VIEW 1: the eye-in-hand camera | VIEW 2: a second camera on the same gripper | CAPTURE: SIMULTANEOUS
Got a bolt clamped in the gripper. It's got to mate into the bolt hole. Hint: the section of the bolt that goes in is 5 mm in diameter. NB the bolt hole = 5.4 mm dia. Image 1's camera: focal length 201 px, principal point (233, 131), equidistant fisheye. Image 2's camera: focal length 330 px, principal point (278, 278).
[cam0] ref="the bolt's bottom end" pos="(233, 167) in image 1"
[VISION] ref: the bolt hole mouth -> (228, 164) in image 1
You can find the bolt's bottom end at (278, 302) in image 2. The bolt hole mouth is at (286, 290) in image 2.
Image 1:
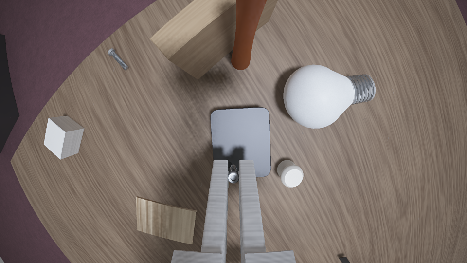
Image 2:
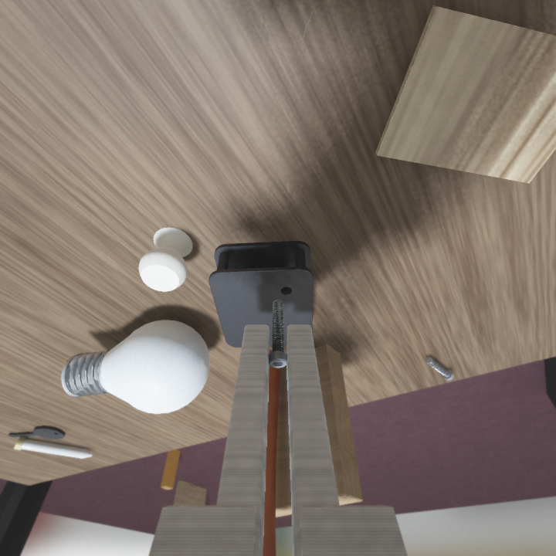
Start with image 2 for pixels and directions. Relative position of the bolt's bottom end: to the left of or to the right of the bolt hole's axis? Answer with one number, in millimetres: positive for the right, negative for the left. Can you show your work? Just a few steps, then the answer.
Leading end at (278, 302), bolt hole at (286, 290)
Gap along the axis ≈ 7.6 mm
Pushed straight in, it lands at (278, 290)
Its miss has a component of 8.2 px to the left
Scale that way ≈ 2.1 px/mm
Offset = 8.2 / 2.1 = 3.9 mm
Final answer: -3.9
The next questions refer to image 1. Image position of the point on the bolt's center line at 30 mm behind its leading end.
(233, 177)
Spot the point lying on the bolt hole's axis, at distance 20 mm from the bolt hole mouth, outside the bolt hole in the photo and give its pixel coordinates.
(228, 172)
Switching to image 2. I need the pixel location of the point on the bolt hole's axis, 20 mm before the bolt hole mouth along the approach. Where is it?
(287, 324)
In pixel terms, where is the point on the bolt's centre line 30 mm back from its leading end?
(278, 362)
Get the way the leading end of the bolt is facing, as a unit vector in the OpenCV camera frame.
[0.00, -0.75, 0.66]
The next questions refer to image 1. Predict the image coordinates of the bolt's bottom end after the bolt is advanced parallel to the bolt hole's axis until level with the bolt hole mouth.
(233, 164)
